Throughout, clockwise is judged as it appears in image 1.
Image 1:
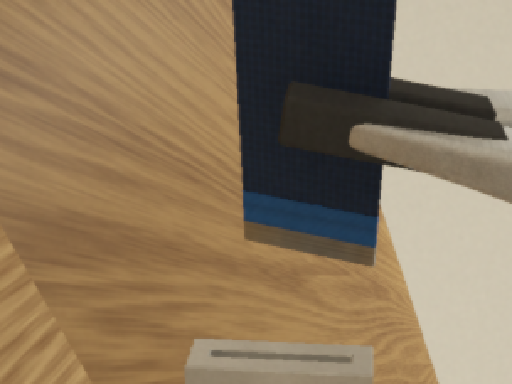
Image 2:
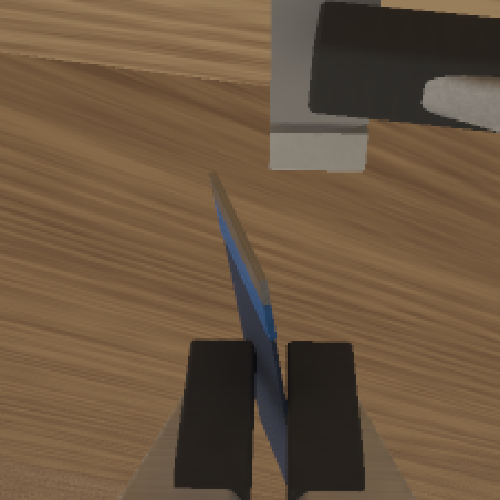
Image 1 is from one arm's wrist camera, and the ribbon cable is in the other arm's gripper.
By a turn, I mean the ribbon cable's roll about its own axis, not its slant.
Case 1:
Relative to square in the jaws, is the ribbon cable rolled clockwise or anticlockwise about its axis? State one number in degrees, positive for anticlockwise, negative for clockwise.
-17.3
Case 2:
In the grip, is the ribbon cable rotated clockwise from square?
Yes
